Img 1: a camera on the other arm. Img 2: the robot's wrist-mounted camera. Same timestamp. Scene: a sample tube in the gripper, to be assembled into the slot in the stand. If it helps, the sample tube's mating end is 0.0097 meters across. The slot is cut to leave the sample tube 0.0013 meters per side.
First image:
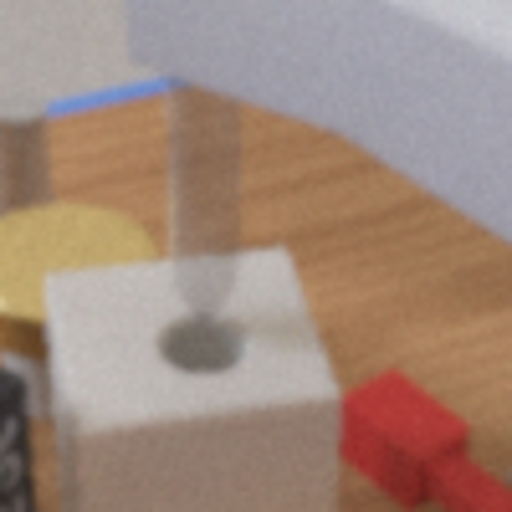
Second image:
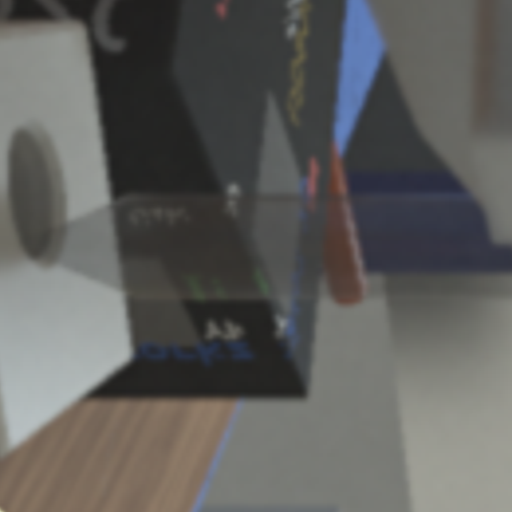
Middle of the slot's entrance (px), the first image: (204, 342)
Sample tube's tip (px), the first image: (204, 320)
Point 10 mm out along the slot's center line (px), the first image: (204, 287)
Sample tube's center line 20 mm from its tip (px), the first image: (204, 208)
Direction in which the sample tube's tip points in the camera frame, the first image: [-0.08, 0.81, 0.58]
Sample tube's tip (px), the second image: (44, 246)
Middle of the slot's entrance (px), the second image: (38, 194)
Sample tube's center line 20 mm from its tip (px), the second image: (249, 246)
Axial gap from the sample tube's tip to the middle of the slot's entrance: 0.2 mm
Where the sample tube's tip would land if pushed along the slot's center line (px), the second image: (43, 246)
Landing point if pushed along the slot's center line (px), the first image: (204, 321)
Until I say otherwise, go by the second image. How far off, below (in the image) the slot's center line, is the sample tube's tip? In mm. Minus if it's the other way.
4.9
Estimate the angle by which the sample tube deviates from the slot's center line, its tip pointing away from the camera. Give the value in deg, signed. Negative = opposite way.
0
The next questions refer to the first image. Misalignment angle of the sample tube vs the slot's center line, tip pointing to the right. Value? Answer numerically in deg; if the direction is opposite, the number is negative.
0
